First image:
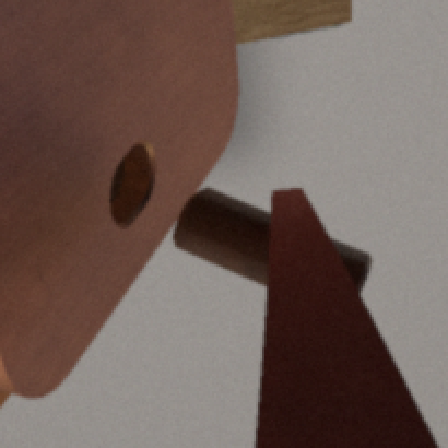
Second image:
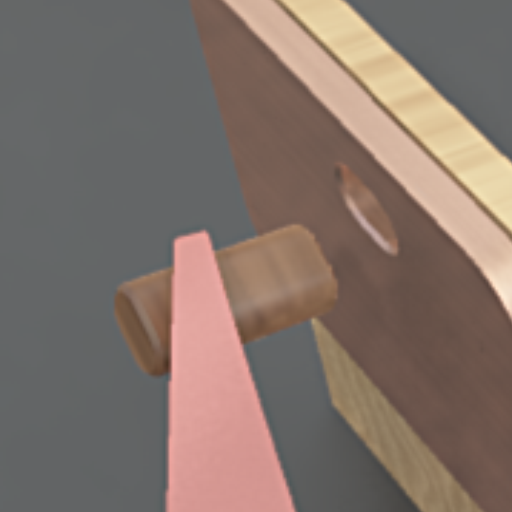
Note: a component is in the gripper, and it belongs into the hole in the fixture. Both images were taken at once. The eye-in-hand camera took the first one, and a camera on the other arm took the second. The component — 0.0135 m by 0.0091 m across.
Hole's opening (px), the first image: (134, 183)
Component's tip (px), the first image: (188, 214)
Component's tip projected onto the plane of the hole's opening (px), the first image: (120, 203)
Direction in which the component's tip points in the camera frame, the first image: [-0.90, -0.36, 0.24]
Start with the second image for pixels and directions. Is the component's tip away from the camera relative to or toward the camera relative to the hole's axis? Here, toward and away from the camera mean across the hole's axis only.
Toward
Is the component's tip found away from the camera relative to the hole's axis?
No
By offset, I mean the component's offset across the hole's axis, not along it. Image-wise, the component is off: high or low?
Low
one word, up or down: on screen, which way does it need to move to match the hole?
up
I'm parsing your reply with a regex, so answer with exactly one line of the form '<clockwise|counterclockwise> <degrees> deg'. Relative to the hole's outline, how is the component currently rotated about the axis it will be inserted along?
clockwise 24 deg
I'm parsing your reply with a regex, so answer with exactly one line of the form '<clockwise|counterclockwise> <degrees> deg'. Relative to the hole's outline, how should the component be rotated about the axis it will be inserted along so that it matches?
counterclockwise 24 deg
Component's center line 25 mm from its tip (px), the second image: (158, 323)
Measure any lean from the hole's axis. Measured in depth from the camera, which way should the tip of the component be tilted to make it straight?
Toward the camera
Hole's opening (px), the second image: (365, 208)
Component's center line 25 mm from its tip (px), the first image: (339, 278)
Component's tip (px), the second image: (315, 266)
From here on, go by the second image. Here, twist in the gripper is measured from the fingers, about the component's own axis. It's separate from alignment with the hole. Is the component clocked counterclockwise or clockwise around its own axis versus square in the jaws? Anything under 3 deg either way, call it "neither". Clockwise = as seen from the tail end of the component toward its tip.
Clockwise
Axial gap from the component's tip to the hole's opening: 11.6 mm
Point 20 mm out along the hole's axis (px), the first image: (250, 200)
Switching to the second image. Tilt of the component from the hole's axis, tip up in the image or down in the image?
Down
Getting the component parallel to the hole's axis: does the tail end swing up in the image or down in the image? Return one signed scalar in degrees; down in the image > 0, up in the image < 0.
10
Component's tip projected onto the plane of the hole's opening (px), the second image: (384, 225)
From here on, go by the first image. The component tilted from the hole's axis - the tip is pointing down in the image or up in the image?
Up
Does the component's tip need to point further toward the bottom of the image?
Yes
